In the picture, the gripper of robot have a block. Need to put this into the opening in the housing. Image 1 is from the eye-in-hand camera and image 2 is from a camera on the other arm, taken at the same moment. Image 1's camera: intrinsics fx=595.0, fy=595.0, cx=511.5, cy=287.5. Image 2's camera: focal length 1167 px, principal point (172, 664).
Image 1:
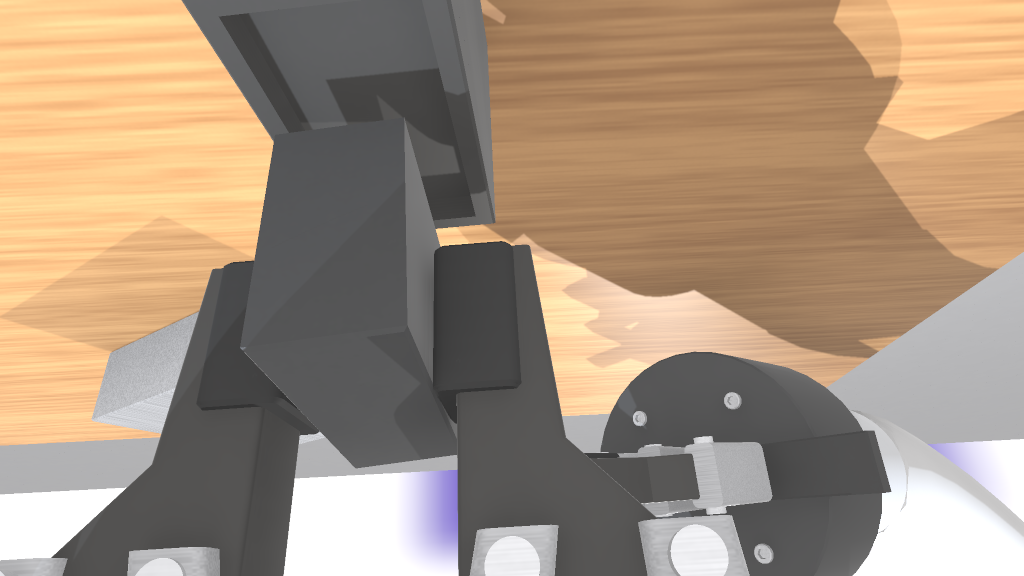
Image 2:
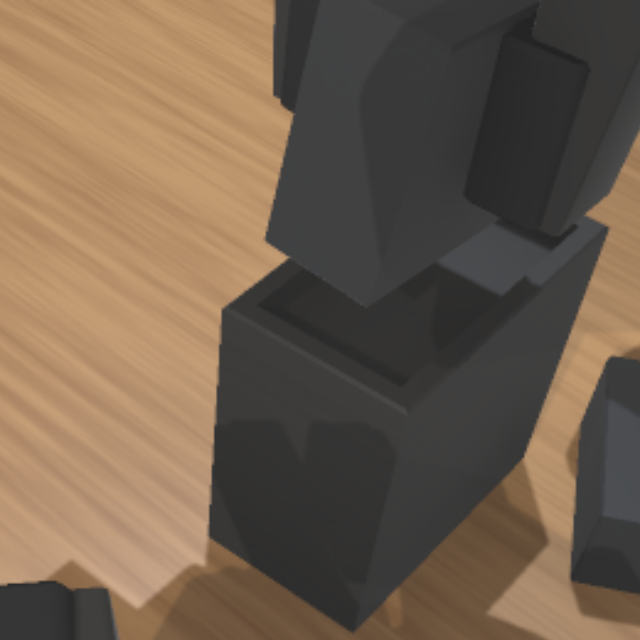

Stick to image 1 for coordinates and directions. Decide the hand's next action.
Tilt the block's tail end 7° to the far side, pivoting on its leading end. Move the block 6.0 mm to the near side. Then guide it straight in.
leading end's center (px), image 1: (378, 220)
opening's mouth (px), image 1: (375, 138)
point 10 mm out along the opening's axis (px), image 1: (370, 202)
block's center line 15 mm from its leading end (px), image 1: (376, 318)
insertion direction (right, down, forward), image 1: [-0.05, -0.88, 0.47]
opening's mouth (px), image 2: (423, 264)
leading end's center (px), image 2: (400, 222)
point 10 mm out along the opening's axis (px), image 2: (440, 189)
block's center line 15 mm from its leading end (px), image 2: (444, 91)
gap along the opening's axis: 8.5 mm
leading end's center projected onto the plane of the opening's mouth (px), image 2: (388, 285)
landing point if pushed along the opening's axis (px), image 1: (381, 169)
